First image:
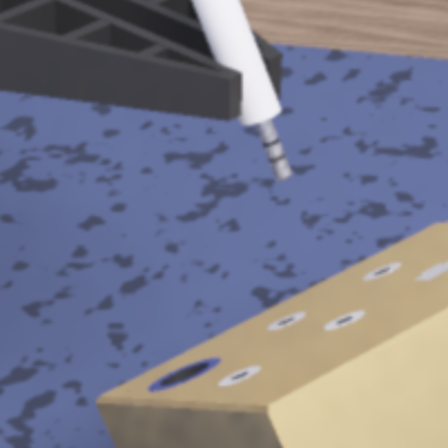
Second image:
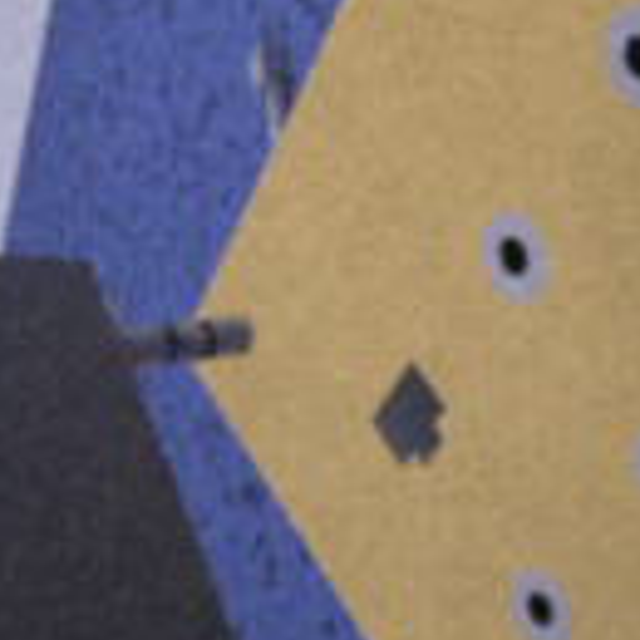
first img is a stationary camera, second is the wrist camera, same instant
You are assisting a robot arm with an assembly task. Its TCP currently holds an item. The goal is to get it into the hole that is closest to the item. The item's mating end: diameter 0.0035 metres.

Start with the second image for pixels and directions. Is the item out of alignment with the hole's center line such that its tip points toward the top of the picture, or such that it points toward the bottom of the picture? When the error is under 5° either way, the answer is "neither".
down
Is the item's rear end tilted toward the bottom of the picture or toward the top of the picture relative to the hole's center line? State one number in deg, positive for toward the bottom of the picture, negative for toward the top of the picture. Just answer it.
-8
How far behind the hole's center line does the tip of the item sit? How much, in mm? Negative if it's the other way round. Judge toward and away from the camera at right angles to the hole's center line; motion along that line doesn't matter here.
0.0
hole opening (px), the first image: (344, 320)
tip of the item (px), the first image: (284, 177)
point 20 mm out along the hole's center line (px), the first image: (308, 234)
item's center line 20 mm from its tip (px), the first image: (250, 89)
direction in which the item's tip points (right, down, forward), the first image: [0.29, 0.88, 0.38]
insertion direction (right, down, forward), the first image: [0.34, 0.90, 0.26]
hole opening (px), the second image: (513, 256)
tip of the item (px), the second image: (247, 334)
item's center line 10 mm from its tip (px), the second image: (145, 346)
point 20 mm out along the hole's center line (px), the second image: (362, 301)
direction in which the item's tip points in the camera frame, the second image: [0.90, -0.08, 0.44]
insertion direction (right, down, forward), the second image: [0.85, -0.20, 0.48]
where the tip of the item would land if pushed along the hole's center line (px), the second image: (513, 256)
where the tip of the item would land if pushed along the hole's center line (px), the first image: (344, 320)
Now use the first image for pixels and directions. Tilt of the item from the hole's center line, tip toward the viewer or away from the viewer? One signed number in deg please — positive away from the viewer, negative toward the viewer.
8
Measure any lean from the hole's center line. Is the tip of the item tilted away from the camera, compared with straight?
Yes
